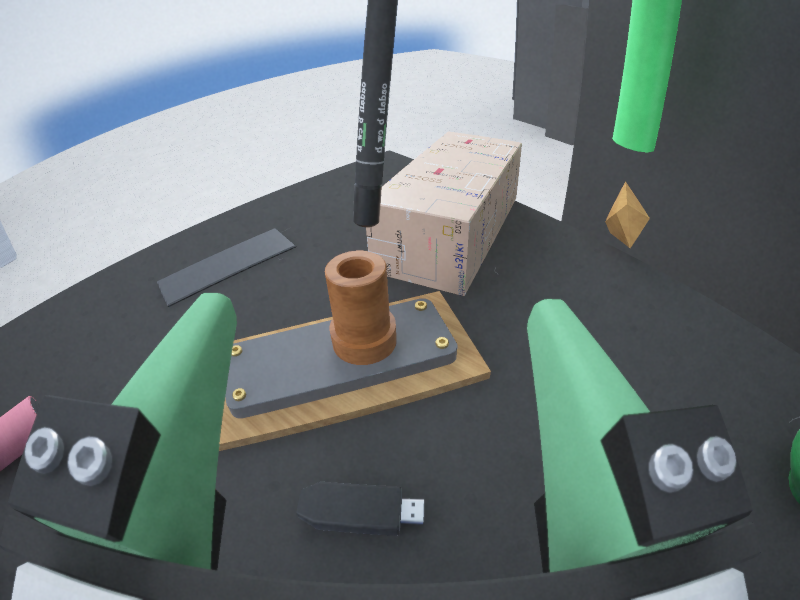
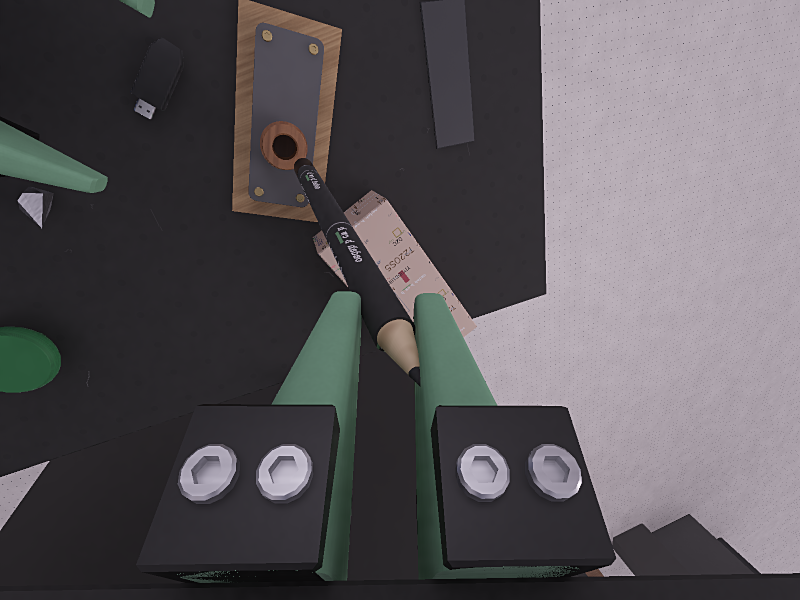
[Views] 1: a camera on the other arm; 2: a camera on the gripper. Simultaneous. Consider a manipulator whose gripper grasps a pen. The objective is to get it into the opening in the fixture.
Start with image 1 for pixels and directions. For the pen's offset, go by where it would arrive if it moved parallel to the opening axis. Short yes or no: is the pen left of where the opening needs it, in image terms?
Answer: No
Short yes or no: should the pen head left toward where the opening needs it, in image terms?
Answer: Yes
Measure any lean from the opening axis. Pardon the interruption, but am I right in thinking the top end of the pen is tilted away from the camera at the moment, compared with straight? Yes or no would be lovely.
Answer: Yes
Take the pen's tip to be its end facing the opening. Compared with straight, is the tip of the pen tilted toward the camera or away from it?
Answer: The tip is tilted 8° toward the camera.
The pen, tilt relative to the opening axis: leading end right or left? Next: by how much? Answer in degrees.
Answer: left, 8°
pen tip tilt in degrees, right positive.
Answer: -8
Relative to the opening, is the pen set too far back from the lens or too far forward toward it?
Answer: Too far back from the lens, 9.8 mm.
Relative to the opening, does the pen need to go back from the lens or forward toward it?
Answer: Forward toward the lens, 9.8 mm.
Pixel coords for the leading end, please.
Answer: [365, 223]
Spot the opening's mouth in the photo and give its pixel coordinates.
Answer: [355, 267]
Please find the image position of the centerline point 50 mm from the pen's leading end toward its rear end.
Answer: [376, 72]
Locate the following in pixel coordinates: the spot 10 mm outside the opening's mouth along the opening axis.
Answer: [352, 241]
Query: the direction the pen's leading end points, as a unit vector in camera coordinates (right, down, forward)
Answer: [-0.09, 0.85, 0.52]
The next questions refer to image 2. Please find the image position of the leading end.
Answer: [303, 167]
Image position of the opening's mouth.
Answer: [284, 147]
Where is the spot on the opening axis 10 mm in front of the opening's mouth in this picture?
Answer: [284, 148]
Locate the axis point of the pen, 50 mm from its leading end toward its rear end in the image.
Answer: [322, 202]
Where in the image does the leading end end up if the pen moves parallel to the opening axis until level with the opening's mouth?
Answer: [302, 165]
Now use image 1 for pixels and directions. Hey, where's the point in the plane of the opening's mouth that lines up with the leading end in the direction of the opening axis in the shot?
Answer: [368, 249]
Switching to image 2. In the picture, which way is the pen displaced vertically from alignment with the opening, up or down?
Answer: Down
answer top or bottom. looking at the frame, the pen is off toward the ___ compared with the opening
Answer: bottom
